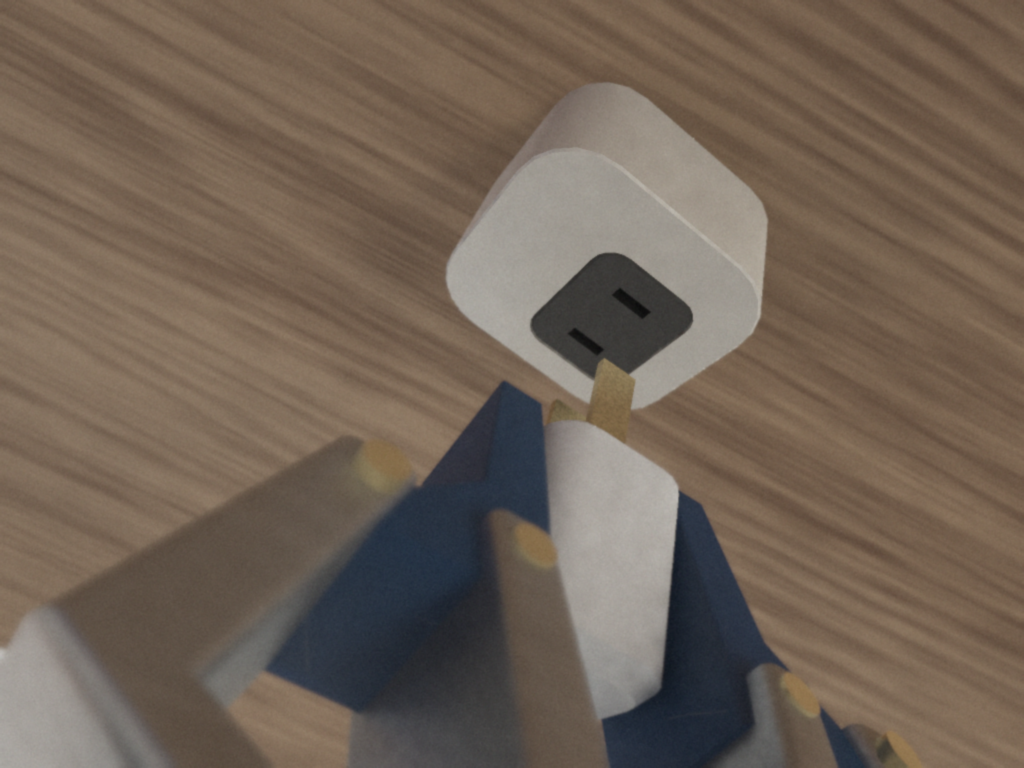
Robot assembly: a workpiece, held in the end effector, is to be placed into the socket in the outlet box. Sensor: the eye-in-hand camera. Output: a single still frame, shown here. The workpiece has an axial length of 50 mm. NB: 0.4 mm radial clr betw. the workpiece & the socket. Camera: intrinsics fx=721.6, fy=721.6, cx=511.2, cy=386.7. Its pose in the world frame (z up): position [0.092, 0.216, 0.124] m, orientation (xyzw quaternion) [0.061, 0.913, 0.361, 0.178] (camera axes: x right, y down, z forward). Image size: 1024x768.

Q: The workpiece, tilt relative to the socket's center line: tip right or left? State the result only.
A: left
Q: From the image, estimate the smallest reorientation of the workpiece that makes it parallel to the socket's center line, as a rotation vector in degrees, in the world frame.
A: [1, 3, 0]
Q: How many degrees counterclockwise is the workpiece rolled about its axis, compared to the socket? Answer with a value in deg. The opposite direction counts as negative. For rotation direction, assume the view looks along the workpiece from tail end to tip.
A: 1
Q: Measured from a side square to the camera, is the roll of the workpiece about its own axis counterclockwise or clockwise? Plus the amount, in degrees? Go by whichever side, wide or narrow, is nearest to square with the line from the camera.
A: clockwise, 29 degrees
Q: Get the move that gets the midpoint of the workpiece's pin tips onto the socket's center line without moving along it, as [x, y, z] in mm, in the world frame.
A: [0.6, -0.6, 0.0]
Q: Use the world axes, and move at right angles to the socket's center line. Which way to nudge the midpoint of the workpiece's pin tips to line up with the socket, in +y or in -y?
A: -y
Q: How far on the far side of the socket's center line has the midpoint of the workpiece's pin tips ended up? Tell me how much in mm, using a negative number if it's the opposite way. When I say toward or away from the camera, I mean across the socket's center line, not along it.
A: 0.3
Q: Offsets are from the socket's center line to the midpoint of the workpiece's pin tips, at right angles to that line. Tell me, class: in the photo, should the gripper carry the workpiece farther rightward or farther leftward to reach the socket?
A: It should carry it farther leftward.
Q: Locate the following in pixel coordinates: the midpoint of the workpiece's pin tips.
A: (592, 389)
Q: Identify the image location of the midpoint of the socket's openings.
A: (607, 323)
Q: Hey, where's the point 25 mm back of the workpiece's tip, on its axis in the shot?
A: (564, 515)
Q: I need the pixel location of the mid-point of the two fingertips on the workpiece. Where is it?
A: (563, 495)
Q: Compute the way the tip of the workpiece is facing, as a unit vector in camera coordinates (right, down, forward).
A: [0.23, -0.69, 0.68]
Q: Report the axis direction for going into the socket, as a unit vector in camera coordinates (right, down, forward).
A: [0.28, -0.68, 0.68]
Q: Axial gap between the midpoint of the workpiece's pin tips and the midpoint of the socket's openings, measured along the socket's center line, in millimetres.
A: 16.6 mm
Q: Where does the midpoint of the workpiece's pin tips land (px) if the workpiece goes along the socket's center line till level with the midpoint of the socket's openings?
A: (611, 325)
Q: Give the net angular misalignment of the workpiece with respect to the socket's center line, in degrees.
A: 3 degrees
